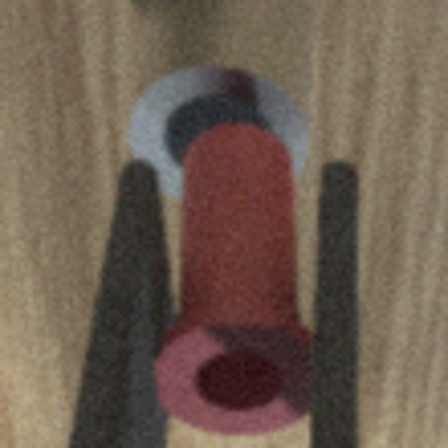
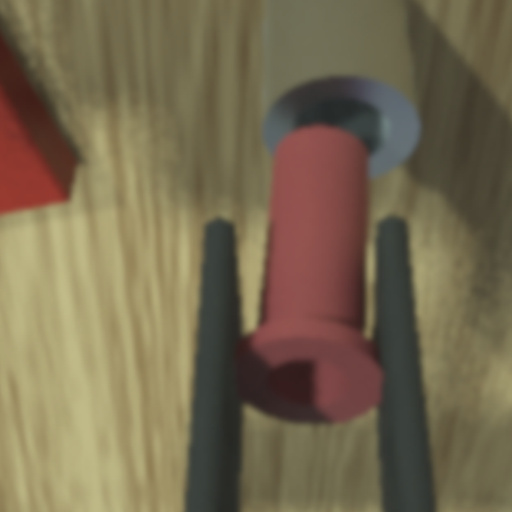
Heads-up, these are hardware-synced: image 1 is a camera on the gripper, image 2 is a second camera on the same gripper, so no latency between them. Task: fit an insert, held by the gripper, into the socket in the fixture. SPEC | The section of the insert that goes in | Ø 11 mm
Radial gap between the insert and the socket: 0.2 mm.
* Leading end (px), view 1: (238, 167)
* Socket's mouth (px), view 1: (218, 139)
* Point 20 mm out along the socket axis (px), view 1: (200, 277)
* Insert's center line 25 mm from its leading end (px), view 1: (238, 355)
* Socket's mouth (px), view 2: (341, 131)
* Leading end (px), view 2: (321, 160)
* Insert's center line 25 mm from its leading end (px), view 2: (309, 354)
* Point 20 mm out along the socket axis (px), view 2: (347, 275)
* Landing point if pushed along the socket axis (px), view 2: (321, 131)
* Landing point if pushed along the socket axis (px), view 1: (241, 139)

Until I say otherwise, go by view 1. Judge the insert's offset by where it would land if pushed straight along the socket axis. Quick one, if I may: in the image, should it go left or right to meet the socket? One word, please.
left

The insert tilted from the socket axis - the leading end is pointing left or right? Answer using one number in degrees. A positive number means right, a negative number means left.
-4
